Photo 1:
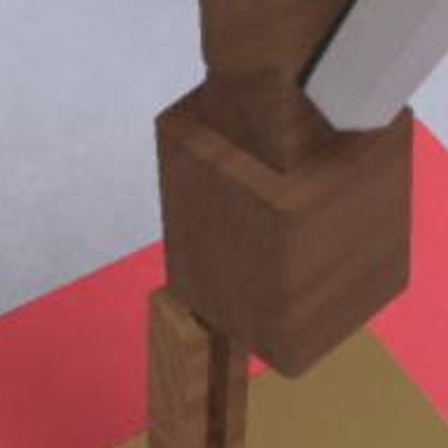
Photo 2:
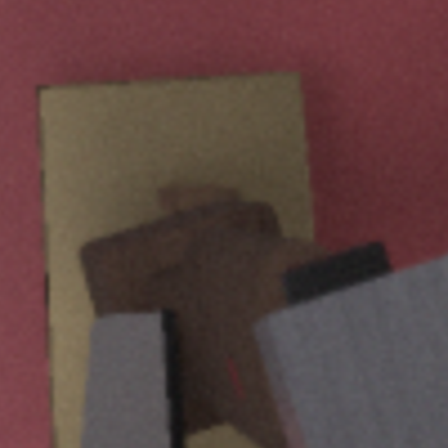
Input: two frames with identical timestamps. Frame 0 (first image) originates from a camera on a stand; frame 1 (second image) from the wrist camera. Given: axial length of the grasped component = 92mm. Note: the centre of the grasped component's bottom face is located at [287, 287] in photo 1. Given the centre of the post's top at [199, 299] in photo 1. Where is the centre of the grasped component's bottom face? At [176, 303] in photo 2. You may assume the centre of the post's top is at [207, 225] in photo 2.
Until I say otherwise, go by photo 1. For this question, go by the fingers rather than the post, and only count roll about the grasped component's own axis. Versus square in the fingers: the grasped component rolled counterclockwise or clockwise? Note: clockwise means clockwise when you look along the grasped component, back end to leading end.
counterclockwise
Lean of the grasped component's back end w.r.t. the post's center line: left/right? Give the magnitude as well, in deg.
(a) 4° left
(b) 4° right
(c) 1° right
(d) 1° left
a
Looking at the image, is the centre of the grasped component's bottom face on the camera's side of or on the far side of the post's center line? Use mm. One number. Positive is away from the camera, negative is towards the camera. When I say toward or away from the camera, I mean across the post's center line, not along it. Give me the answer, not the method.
+1.1
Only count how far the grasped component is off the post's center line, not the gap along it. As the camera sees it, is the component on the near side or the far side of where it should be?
the far side
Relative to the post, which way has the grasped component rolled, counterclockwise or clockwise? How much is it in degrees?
counterclockwise, 13°
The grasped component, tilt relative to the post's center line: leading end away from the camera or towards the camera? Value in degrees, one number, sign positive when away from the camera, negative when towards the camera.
-5
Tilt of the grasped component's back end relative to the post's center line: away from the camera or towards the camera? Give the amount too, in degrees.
away, 5°
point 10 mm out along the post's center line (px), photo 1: [201, 232]
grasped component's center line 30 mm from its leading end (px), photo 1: [281, 48]
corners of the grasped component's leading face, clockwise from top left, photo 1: [160, 290], [282, 196], [415, 284], [292, 385]
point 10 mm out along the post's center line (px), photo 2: [213, 228]
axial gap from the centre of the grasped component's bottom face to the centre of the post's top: 1.2 mm
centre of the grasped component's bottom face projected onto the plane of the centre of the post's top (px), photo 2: [176, 302]
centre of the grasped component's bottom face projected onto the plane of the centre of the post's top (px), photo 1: [287, 295]
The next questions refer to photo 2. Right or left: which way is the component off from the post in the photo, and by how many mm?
Left, 3.3 mm
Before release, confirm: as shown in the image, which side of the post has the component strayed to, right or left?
Left
